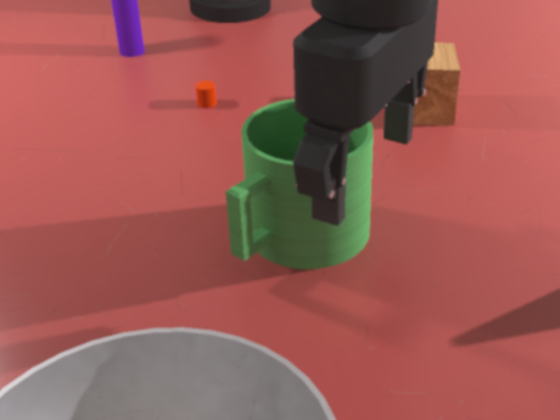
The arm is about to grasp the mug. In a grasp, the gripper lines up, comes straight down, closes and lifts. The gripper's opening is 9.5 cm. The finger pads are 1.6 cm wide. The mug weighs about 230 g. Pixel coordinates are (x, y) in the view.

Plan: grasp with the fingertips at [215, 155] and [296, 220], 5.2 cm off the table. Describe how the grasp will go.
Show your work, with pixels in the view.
Way in: clear.
The fingers overlap it by 3.2 cm from their tips.
Width at the pads: 4.9 cm
Once gripped, the pads press on it head-on.
Weight: about 230 g
Center of mass: [303, 194], 3.3 cm horizontally from the middle of where it's gripped
The pads can hold that.
Answer: It's held firmly, and lifts cleanly.
